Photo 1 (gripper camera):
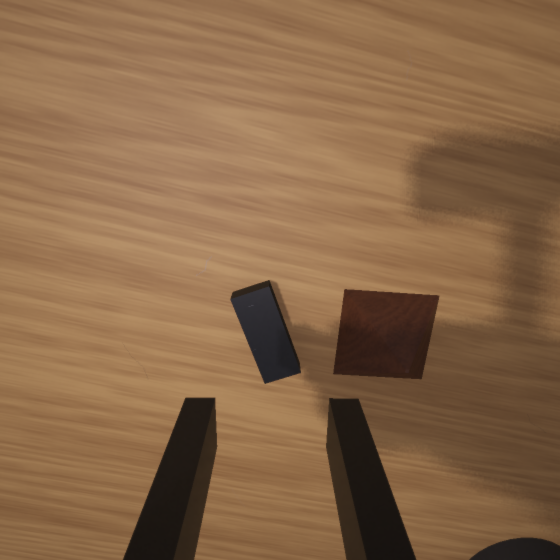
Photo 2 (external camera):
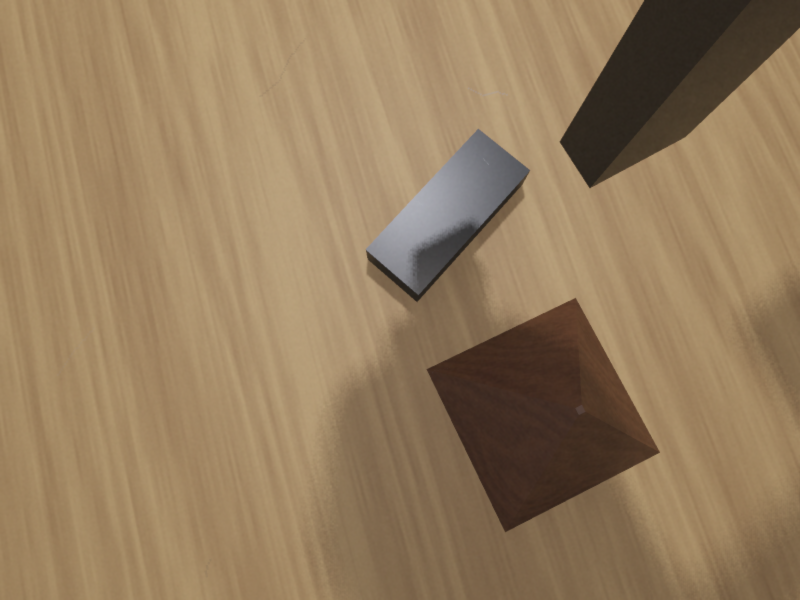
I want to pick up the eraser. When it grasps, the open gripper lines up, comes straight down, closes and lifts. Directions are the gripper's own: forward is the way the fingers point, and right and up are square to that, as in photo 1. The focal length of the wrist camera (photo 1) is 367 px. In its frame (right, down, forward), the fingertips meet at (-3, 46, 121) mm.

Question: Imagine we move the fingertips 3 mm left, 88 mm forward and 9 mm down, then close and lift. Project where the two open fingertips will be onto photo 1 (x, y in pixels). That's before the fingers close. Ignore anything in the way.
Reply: (235, 330) and (298, 330)

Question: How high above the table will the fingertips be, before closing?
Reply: 5 mm

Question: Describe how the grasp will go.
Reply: It's held firmly, and lifts cleanly.
